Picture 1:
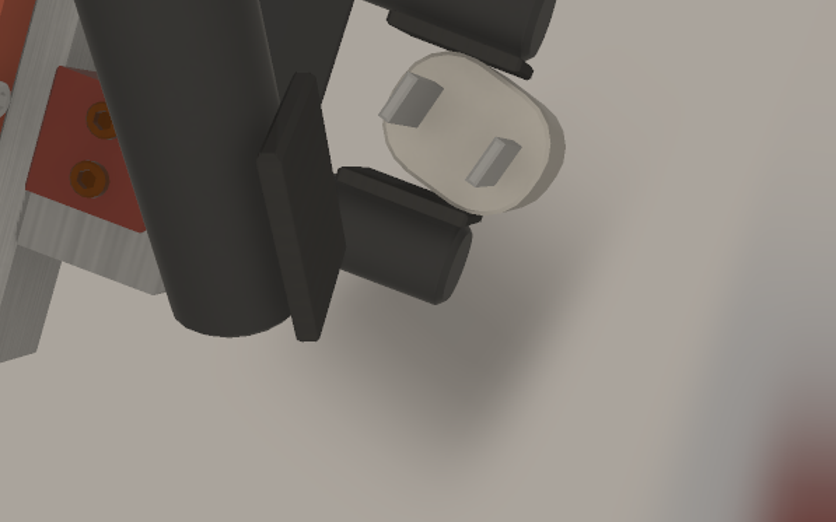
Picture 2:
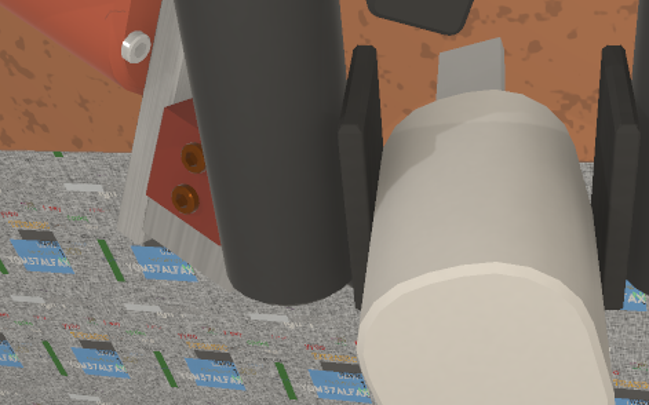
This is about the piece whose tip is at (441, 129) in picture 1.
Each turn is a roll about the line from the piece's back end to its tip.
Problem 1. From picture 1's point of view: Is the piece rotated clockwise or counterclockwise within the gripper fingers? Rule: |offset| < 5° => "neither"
clockwise
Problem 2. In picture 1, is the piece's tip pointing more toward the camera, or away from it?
toward
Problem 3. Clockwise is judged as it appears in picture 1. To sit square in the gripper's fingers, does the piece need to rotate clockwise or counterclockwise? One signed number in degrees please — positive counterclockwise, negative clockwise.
16
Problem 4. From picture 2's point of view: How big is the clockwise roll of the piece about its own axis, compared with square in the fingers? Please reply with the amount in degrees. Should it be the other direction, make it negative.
-16
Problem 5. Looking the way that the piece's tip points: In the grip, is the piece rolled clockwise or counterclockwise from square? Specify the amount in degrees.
16° counterclockwise
